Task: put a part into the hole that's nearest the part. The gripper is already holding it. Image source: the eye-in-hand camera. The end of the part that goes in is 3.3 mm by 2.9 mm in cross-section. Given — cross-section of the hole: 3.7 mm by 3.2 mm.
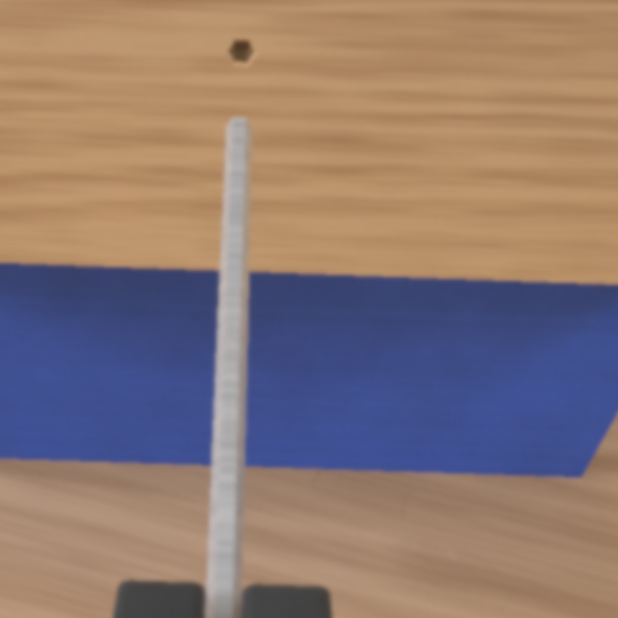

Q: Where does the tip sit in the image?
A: x=239, y=126
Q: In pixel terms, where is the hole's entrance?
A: x=241, y=52
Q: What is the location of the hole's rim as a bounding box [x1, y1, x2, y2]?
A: [229, 41, 254, 63]
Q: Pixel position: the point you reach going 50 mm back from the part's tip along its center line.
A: x=229, y=439
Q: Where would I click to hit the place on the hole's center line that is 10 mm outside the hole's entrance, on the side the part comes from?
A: x=240, y=93
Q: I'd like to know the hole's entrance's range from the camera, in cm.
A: 14.6 cm
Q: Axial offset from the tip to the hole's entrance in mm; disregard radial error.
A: 17.6 mm
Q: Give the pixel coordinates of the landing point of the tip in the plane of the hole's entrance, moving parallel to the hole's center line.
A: x=241, y=51
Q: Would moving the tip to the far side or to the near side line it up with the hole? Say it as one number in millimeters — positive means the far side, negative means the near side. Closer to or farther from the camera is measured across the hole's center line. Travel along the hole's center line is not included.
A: +0.1
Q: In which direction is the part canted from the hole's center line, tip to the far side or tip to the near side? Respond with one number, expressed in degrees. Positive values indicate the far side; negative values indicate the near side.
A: -3.1
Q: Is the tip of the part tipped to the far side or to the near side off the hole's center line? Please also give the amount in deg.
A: near side, 3.1°
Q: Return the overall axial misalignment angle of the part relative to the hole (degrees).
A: 3.1°
